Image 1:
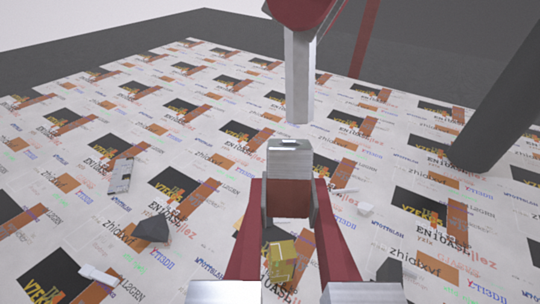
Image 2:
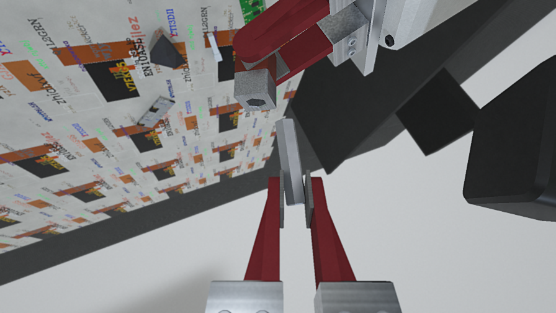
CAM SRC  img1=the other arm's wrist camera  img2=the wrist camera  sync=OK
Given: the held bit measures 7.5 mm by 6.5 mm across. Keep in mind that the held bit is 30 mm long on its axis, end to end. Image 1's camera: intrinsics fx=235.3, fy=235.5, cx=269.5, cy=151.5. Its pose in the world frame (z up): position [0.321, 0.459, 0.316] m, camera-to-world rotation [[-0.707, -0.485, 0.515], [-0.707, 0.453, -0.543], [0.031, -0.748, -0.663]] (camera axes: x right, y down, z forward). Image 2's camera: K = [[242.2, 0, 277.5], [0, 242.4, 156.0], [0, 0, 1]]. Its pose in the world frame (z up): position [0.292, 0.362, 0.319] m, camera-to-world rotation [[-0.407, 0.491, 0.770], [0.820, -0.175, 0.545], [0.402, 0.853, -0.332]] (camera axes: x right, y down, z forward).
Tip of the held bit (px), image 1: (299, 121)
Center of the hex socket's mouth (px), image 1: (289, 143)
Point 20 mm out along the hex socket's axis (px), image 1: (291, 80)
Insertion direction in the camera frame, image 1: [-0.01, 0.96, 0.28]
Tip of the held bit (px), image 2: (284, 121)
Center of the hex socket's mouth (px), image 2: (256, 103)
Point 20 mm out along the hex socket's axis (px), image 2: (254, 153)
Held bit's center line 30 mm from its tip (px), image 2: (296, 203)
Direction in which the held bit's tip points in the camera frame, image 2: [-0.13, -0.97, 0.20]
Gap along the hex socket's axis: 9.1 mm
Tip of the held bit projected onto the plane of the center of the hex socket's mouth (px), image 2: (284, 98)
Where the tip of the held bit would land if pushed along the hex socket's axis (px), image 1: (298, 153)
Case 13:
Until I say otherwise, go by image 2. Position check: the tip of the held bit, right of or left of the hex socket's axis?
Right
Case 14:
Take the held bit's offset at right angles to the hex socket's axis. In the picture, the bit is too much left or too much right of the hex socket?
Too much right
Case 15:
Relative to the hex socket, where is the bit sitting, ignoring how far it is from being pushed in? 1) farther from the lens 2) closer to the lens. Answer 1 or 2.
2
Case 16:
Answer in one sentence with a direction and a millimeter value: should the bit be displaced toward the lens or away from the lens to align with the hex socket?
It should be displaced 5.2 mm away from the lens.
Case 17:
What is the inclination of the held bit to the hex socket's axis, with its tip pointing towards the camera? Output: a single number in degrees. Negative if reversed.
+1
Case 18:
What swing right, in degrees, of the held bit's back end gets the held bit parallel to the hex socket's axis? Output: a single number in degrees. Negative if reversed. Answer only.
-8
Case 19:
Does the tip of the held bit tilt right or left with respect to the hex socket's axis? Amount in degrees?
Left, 8°
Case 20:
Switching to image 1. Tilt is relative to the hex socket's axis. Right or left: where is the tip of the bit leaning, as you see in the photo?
right
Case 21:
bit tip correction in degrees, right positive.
-3
